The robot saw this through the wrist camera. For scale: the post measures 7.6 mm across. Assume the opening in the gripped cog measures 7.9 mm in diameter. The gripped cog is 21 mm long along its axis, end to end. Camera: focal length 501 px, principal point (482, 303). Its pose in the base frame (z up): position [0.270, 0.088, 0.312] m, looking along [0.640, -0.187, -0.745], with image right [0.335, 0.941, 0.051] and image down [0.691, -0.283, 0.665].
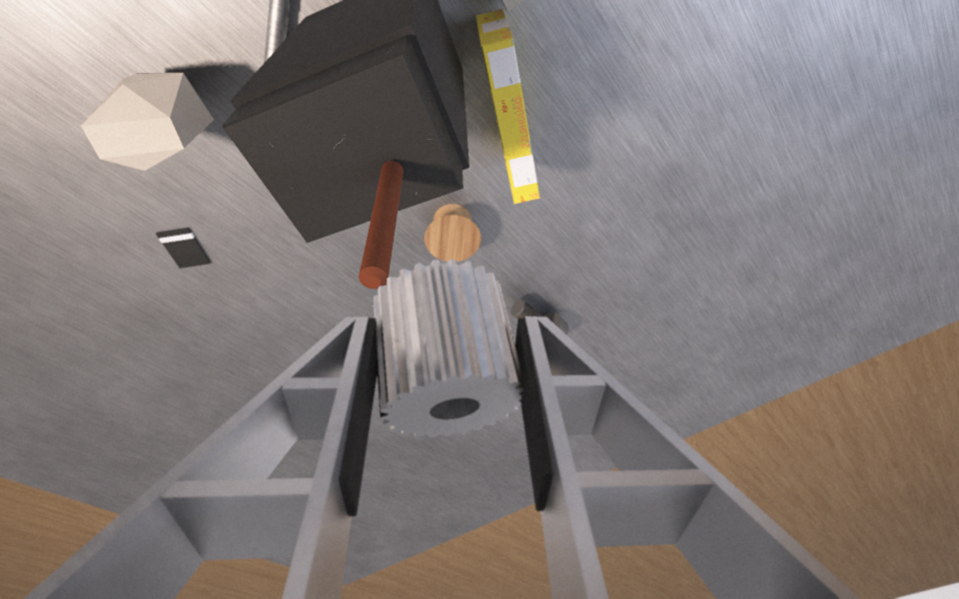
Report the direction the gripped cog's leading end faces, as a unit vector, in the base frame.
[-0.26, -0.04, -0.96]
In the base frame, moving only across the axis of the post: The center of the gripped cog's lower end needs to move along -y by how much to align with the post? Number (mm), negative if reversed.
25.7
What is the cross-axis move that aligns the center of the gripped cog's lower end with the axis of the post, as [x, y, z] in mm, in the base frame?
[15.8, -25.7, 0.0]
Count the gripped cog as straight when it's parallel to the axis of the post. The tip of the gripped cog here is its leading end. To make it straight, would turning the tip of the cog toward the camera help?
No
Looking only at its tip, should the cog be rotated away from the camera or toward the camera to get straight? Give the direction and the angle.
Away from the camera, 12°
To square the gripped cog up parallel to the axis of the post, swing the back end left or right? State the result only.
left
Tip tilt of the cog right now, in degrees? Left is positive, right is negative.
+10°
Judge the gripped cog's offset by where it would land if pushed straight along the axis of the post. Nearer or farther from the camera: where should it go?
farther
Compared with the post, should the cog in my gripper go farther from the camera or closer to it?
It should go farther from the camera.
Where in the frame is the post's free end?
(372, 282)
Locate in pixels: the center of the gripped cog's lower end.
(438, 301)
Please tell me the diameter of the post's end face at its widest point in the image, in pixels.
16 px
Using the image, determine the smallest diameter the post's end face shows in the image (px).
12 px
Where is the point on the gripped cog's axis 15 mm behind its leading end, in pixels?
(449, 376)
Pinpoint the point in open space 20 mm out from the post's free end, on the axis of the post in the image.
(362, 337)
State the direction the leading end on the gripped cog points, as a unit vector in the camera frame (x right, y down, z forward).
[-0.18, -0.81, 0.56]
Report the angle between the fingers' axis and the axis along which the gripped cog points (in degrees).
17 degrees
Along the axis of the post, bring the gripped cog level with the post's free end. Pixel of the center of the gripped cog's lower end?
(440, 200)
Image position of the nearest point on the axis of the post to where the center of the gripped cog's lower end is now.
(353, 388)
